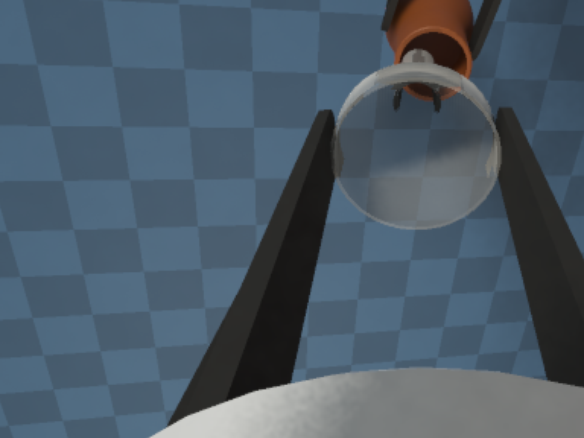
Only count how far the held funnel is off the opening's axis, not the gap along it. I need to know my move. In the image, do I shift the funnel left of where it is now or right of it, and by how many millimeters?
Right of it, 5 mm
